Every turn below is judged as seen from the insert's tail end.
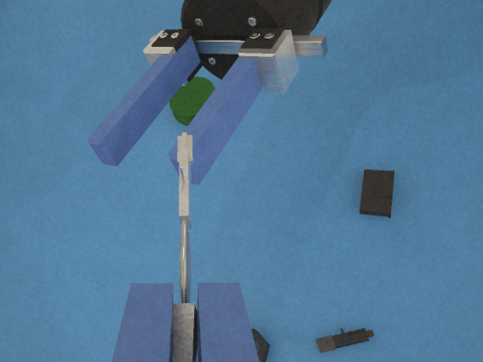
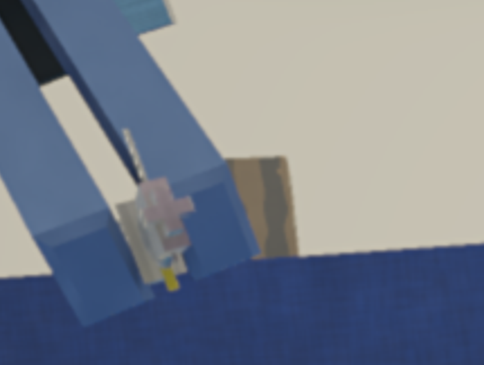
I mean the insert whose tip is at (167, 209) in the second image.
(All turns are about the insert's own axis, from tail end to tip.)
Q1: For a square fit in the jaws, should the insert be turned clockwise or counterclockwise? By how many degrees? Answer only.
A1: Clockwise, 6.6°

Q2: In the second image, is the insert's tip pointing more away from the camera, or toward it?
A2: Toward

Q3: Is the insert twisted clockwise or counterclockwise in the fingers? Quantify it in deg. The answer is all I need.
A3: Counterclockwise, 6.6°
